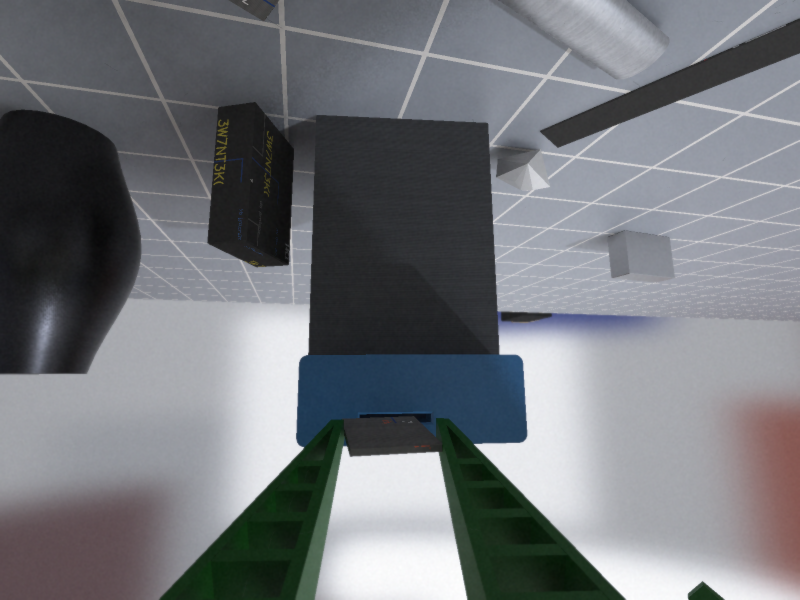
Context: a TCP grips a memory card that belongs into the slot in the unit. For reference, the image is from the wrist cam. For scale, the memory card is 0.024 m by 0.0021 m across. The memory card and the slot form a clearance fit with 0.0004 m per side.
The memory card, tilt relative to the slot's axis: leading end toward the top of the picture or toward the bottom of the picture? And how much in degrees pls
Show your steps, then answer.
Leading end at (378, 420)
30 mm back along its center line: (396, 447)
If it were straight, that would be at (382, 432)
The difference has a component of 15.4 px toward the bottom of the picture
At about 4.05 px/mm, that's 15.4 / 4.05 = 3.8 mm
Its back end leans asin(3.8 / 30) = 7° that way, so its leading end points toward the top of the picture
=> 7° up

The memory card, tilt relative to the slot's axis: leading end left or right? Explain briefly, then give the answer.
Leading end at (378, 420)
30 mm back along its center line: (396, 447)
If it were straight, that would be at (382, 432)
The difference has a component of 14.1 px right
At about 3.87 px/mm, that's 14.1 / 3.87 = 3.6 mm
Its back end leans asin(3.6 / 30) = 7° that way, so its leading end points left
=> left

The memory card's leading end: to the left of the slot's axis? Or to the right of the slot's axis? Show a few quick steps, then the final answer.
Leading end at (378, 420), slot at (395, 418)
Gap along the axis ≈ 5.9 mm
Pushed straight in, it lands at (377, 418)
Its miss has a component of 18.2 px left
Scale that way ≈ 2.9 px/mm
Offset = 18.2 / 2.9 = 6.3 mm
=> left

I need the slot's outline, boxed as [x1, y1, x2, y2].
[359, 413, 431, 423]

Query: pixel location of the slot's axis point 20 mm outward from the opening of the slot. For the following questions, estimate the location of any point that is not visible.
(400, 425)

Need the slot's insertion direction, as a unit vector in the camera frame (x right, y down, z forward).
[-0.09, 0.18, 0.98]

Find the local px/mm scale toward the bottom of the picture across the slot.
3.0
